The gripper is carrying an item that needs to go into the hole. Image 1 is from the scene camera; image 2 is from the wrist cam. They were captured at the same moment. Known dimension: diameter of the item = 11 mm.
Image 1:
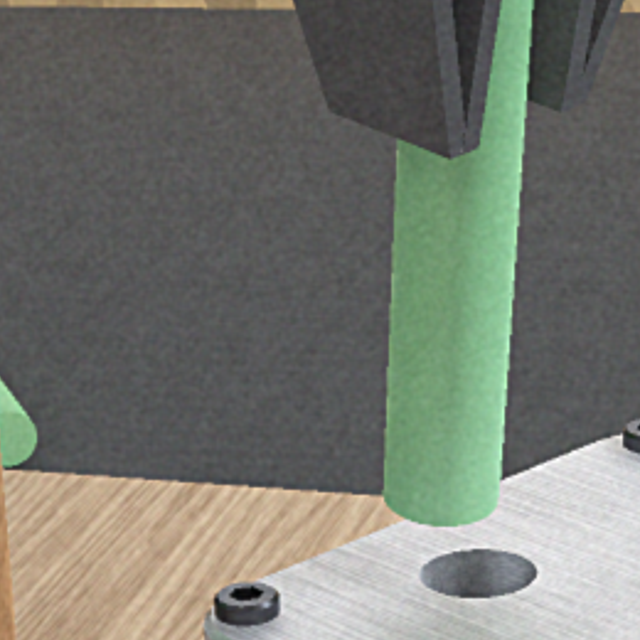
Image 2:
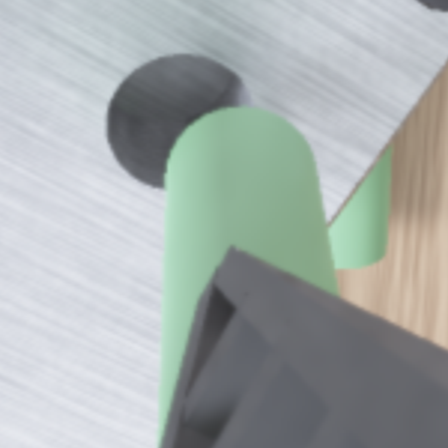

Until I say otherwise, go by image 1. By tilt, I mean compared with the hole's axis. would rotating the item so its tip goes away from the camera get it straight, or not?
no
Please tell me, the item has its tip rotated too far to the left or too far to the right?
Too far to the left.
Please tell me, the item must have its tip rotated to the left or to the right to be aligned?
To the right.
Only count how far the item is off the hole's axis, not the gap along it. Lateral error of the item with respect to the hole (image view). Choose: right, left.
Left
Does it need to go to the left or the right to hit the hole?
right
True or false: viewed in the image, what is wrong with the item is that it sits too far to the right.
False
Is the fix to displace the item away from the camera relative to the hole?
No
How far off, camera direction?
2.0 mm too far from the camera.
